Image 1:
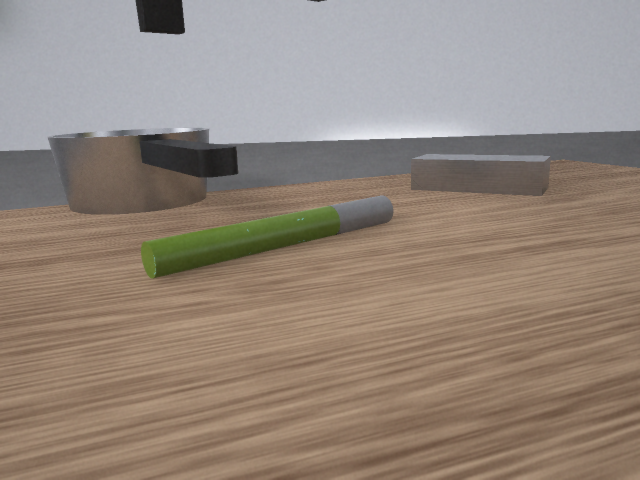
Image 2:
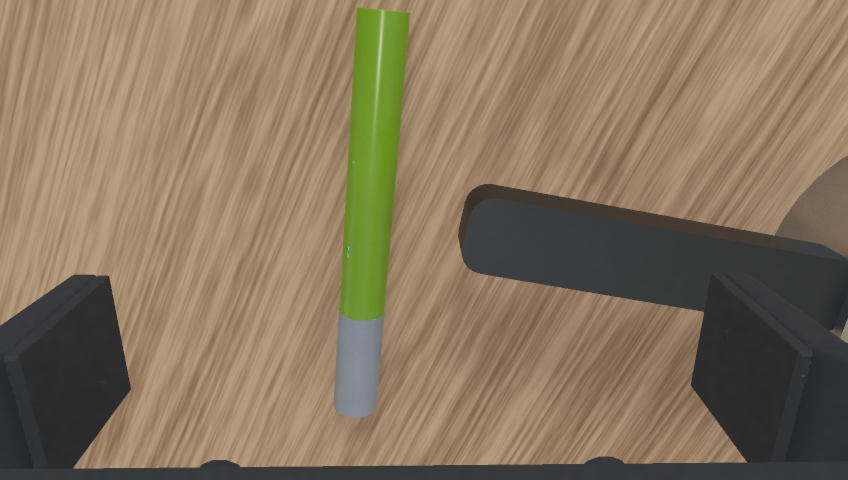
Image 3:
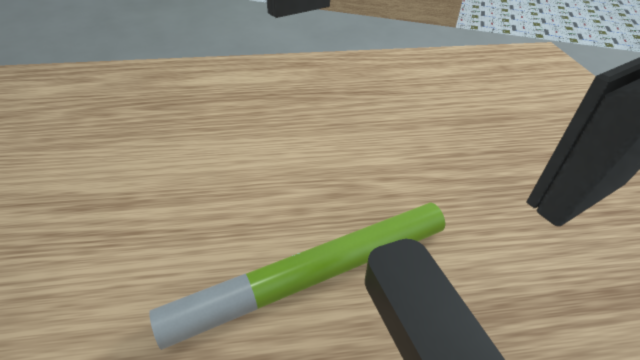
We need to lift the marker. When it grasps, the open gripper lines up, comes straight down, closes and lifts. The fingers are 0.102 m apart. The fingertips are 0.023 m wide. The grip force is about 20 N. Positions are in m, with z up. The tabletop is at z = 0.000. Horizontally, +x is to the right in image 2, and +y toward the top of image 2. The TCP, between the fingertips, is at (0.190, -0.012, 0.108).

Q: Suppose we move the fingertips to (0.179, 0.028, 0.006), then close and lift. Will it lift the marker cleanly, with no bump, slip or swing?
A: Yes

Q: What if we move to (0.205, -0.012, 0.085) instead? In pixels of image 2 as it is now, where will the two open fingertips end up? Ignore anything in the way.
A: (243, 278) and (723, 276)

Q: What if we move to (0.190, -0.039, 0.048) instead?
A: (232, 312) and (592, 310)
